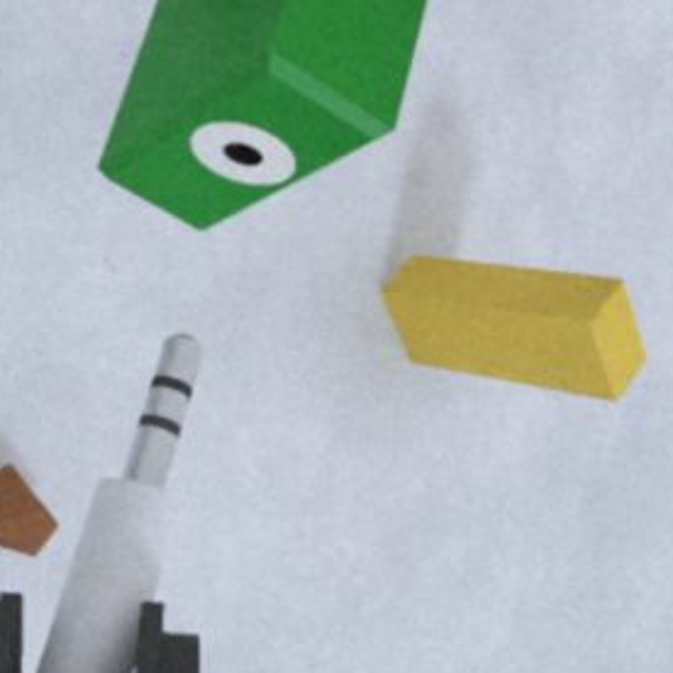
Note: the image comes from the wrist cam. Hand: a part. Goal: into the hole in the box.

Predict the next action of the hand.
It's lined up and straight, so push it straight in.

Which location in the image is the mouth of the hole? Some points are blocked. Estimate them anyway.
(243, 154)

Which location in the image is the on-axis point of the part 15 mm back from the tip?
(135, 506)

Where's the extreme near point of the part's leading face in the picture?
(187, 334)

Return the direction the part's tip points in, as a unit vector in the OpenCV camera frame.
[0.27, -0.87, 0.42]

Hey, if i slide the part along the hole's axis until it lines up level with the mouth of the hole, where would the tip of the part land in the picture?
(243, 154)

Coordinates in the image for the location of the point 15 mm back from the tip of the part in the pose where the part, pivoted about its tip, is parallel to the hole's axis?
(135, 506)

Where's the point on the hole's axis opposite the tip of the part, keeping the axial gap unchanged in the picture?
(186, 340)
